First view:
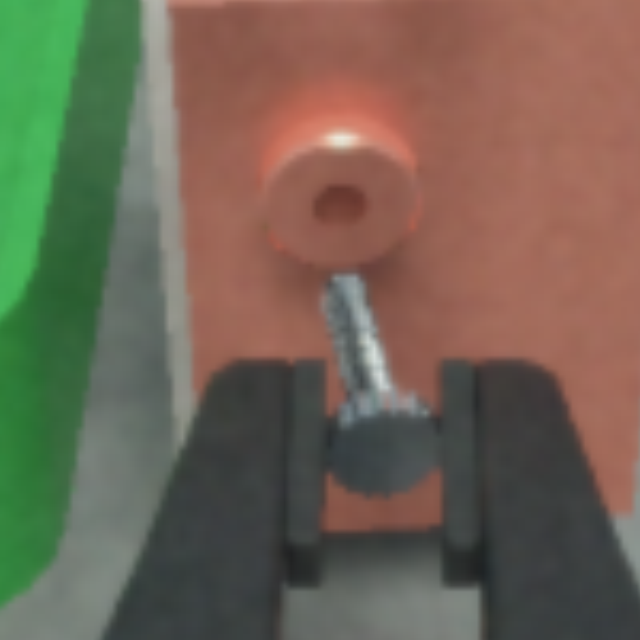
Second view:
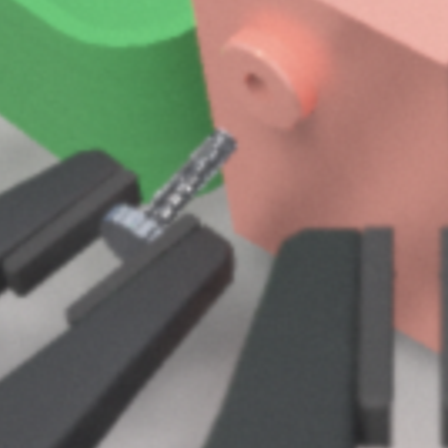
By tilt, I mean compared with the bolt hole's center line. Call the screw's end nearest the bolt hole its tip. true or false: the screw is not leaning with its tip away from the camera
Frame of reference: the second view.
false
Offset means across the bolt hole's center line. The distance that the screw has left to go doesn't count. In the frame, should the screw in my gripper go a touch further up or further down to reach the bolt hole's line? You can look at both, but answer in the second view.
up
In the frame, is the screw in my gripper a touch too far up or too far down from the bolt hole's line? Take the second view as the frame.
down
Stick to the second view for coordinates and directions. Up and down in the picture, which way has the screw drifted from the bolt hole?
Down
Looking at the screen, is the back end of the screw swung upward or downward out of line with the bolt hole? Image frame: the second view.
downward
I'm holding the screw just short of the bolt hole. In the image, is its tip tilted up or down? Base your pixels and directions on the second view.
Up
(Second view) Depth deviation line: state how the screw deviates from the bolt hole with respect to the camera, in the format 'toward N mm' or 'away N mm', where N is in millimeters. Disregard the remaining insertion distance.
away 2.6 mm
